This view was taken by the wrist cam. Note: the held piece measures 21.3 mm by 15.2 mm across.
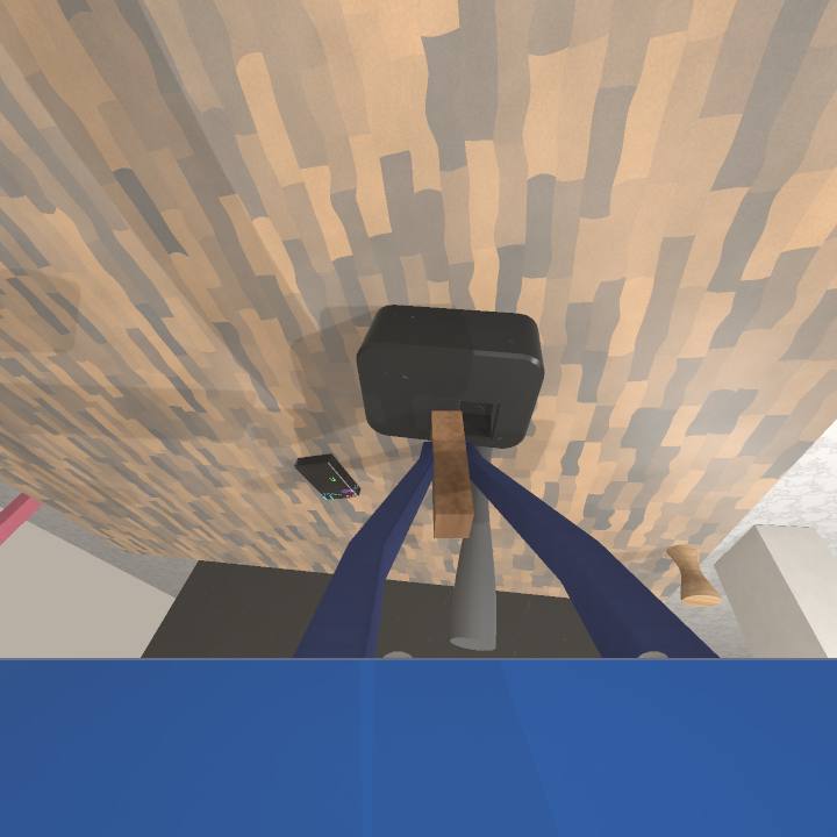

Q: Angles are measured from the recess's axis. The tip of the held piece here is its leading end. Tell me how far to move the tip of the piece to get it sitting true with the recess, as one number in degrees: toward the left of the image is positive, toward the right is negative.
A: -9°

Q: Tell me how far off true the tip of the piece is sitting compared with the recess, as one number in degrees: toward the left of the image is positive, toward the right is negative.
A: 9°

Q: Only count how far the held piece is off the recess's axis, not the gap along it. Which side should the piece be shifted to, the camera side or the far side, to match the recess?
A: The camera side, 3.8 mm.

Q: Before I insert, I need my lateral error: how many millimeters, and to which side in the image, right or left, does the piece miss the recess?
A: 15.6 mm, left

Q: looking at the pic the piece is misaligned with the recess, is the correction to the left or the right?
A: to the right
